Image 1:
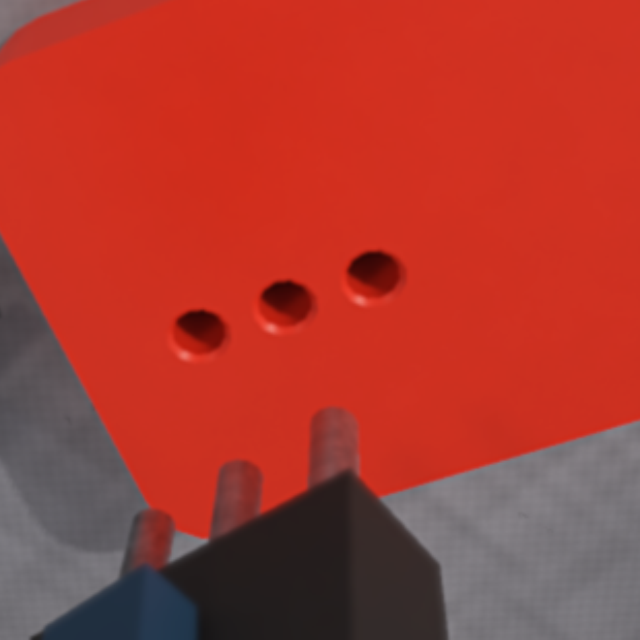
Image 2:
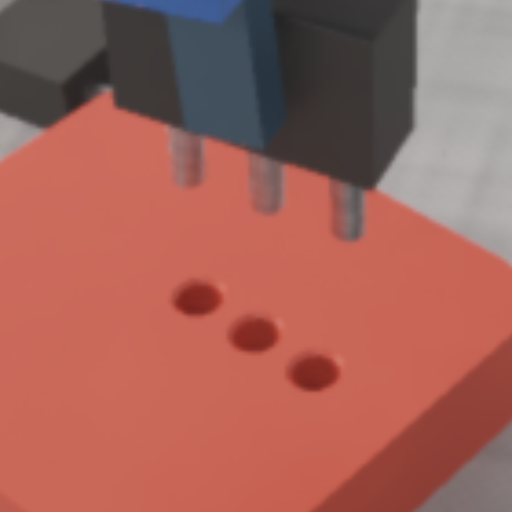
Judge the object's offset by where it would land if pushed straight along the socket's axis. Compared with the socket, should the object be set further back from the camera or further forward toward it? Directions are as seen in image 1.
Further forward
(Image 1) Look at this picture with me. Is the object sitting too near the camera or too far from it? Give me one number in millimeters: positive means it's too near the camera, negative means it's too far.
-2.1 mm
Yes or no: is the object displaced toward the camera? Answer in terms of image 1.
No
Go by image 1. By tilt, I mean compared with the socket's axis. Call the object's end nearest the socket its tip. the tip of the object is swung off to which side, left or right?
right
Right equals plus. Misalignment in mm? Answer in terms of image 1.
-6.1 mm
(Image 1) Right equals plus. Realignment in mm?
6.1 mm
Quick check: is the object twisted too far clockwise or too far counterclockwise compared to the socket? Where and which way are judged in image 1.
counterclockwise
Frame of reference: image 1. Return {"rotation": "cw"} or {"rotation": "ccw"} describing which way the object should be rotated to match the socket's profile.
{"rotation": "cw"}
